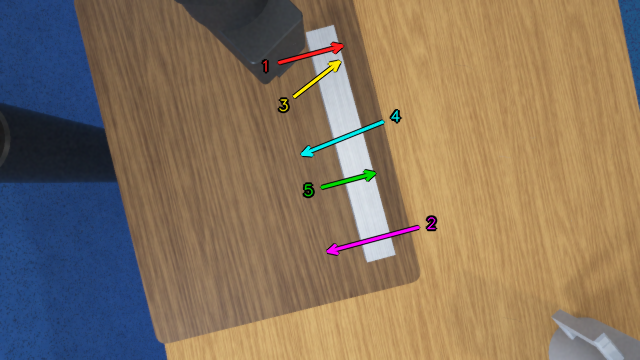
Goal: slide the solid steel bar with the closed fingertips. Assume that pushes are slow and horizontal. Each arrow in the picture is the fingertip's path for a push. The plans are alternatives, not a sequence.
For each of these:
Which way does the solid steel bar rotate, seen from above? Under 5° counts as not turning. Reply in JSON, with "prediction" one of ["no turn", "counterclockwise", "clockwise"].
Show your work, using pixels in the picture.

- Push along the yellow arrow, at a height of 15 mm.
Center of mass: (349, 144)
Path: (294, 96) to (338, 62)
Looking along the push, its line passes 74 mm left of the center of mass.
Pushing on the left turns it clockwise.
Answer: {"prediction": "clockwise"}

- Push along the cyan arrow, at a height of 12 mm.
Center of mass: (349, 144)
Path: (382, 122) to (302, 154)
Looking along the push, its line passes 9 mm right of the center of mass.
Pushing on the right turns it counterclockwise.
Answer: {"prediction": "counterclockwise"}
